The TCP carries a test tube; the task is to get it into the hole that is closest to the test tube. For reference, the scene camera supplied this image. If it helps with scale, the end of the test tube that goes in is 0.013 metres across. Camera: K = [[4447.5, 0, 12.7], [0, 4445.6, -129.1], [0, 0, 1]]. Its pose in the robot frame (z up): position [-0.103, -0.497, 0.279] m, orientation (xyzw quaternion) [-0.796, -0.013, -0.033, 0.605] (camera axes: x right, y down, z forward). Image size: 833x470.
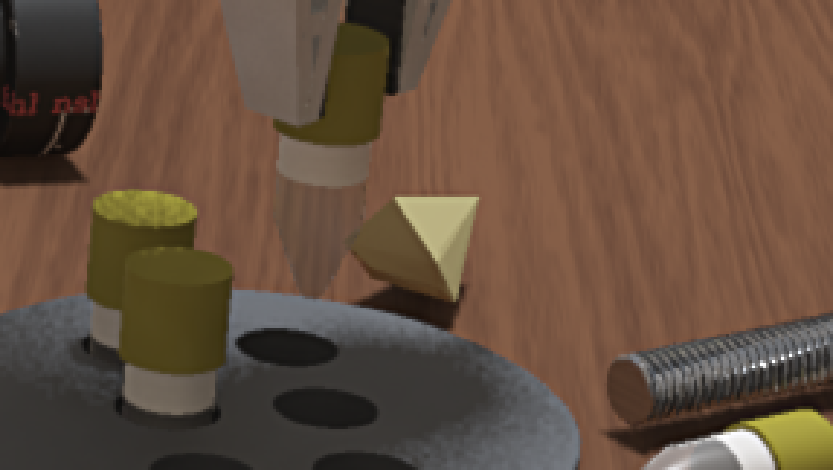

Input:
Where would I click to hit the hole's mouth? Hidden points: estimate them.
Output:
[325, 408]
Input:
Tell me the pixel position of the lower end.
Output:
[311, 295]
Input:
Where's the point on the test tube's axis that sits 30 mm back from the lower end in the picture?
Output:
[329, 99]
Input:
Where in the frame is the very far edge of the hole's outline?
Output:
[327, 388]
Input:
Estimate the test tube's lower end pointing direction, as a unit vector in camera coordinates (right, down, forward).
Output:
[-0.07, 0.96, 0.27]
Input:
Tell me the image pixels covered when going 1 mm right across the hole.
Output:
6.9
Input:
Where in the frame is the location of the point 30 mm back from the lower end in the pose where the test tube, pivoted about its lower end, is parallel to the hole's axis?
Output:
[329, 99]
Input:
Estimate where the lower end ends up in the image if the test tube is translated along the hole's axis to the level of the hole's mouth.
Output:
[301, 399]
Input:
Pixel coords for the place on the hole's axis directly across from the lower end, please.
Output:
[335, 303]
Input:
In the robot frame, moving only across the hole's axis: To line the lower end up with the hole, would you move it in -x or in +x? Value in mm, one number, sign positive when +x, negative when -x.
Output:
3
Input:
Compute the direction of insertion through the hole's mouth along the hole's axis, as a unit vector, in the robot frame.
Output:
[0.00, 0.00, -1.00]
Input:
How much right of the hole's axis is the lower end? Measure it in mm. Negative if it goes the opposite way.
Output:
-4
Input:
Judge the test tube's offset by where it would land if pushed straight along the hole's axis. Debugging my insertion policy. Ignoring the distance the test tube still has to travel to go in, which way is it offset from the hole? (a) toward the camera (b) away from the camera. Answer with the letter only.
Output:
b
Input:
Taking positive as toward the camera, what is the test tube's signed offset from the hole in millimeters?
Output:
-2 mm
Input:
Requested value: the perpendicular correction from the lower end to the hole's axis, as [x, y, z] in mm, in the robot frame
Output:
[3.3, -2.7, 0.0]
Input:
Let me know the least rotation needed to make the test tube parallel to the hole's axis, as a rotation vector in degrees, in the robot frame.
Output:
[0, 0, 0]
